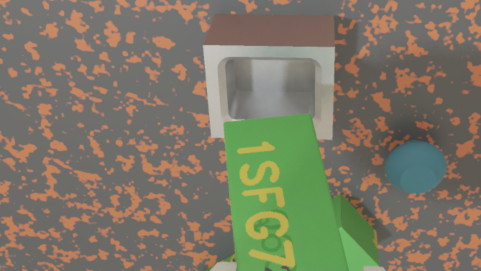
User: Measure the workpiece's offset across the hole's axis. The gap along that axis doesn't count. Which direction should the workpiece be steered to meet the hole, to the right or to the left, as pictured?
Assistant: It should be steered to the left.
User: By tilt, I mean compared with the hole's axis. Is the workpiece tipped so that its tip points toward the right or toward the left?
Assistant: Its tip points toward the left.
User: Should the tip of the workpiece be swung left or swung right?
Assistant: It should be swung right.
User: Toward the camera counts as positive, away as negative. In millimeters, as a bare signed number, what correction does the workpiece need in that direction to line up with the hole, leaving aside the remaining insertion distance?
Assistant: 3.7
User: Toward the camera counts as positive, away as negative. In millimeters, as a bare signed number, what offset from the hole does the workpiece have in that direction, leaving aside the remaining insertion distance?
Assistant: -3.7
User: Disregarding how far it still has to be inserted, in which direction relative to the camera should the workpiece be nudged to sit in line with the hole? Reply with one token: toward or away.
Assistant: toward
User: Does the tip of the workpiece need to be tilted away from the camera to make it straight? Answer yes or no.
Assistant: yes
